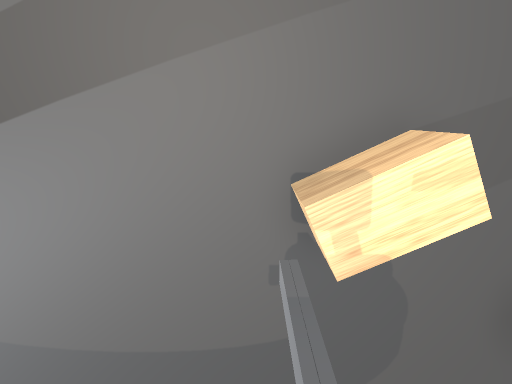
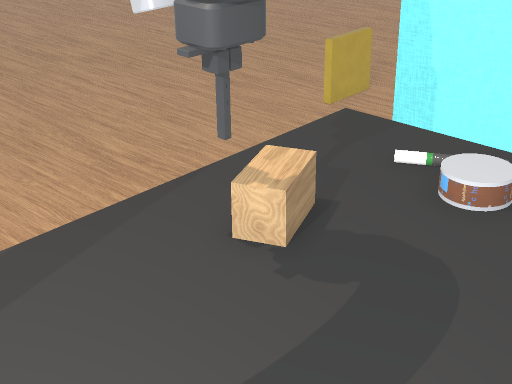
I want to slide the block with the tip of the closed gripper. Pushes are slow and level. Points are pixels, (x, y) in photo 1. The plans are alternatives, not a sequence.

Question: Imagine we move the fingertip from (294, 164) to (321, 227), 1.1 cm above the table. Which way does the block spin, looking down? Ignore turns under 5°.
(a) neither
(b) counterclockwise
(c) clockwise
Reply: b

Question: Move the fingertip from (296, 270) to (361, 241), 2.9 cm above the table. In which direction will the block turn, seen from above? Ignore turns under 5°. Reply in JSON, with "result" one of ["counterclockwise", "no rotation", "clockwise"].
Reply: {"result": "counterclockwise"}

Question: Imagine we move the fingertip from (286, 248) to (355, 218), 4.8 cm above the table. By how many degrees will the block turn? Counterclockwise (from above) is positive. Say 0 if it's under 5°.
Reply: 0

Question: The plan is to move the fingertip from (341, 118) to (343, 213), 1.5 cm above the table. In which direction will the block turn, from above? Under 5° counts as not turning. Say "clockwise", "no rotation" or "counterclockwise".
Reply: counterclockwise

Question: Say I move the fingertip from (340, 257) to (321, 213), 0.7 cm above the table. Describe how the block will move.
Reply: It slides, and turns clockwise by about 25° (seen from above).

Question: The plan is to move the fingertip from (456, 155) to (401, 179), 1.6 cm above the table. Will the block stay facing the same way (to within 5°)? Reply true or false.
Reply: true

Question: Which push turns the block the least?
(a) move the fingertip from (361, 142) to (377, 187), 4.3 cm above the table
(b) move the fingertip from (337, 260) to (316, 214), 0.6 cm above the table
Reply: (a)

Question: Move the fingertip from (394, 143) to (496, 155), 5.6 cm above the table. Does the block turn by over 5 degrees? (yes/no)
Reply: yes

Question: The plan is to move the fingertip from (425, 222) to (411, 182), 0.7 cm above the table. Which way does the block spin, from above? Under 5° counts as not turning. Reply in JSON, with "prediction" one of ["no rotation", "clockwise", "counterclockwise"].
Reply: {"prediction": "counterclockwise"}

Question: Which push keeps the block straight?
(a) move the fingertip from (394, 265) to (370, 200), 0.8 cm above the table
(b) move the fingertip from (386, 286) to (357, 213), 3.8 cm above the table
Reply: (a)
